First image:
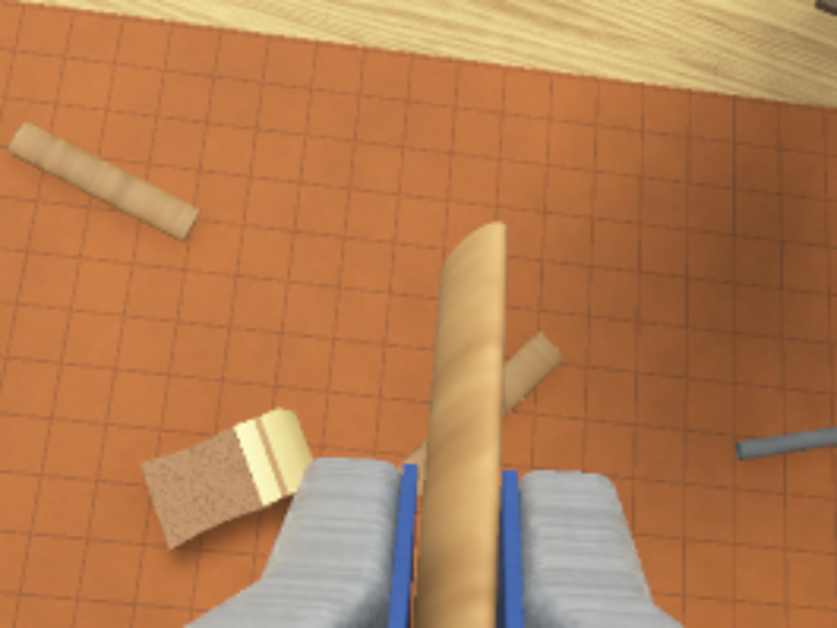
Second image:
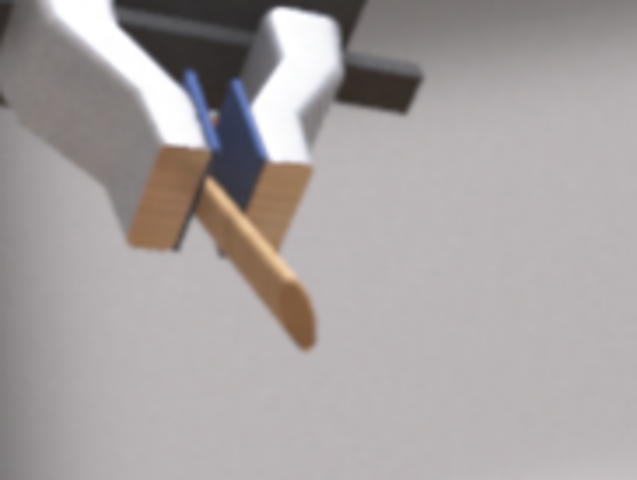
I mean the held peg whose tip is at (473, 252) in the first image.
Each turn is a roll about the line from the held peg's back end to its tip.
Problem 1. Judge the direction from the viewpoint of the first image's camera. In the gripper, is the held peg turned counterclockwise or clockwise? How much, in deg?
Clockwise, 30°
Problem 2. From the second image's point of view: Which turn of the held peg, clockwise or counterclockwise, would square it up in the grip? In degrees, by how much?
Clockwise, 30°
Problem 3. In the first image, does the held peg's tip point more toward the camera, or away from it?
Away
